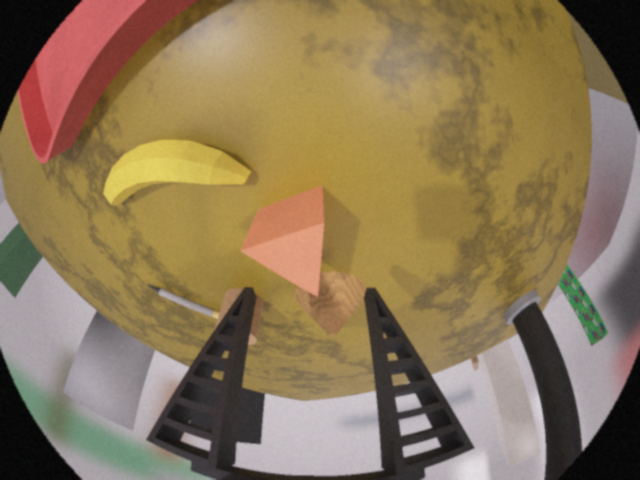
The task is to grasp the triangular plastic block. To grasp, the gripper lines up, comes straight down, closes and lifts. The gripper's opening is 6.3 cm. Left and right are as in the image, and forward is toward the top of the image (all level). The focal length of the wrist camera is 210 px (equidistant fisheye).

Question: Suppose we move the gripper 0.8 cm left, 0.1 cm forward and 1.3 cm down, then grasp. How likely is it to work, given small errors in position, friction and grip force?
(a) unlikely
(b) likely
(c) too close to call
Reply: c
